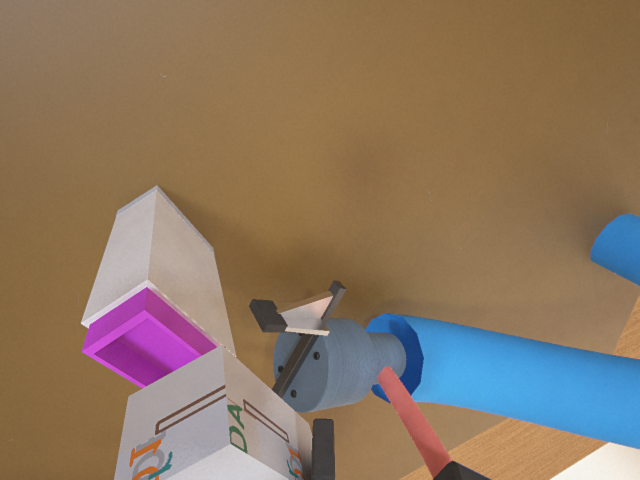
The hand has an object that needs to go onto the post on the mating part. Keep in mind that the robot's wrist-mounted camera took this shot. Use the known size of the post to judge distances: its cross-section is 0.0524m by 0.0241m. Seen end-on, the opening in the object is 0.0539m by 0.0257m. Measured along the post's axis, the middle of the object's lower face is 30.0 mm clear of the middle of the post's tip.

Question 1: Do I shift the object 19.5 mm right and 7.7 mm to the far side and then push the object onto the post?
No. That move goes the wrong way. Tilt the object's rear end 3 degrees right and 5 degrees to the near side, pivoting on its leading end. Twist it 2 degrees counterclockwise, as seen from its rear end. Shift the object 19.5 mm left and 7.7 mm to the far side. Then push it straight on.
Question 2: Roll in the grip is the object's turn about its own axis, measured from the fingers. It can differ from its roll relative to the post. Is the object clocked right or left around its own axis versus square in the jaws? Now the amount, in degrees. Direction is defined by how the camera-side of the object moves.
left, 26 degrees
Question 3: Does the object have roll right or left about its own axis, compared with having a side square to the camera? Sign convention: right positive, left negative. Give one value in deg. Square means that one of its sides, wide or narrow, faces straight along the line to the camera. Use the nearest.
-29
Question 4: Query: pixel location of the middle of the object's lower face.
(233, 411)
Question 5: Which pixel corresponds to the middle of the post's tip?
(168, 368)
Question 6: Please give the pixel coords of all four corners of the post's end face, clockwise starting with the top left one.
(81, 351), (144, 309), (235, 381), (186, 415)
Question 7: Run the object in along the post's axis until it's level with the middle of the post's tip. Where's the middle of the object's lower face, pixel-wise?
(221, 343)
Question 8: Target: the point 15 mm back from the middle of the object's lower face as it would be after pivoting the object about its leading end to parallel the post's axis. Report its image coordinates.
(241, 458)
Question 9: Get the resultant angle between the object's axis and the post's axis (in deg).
6 degrees
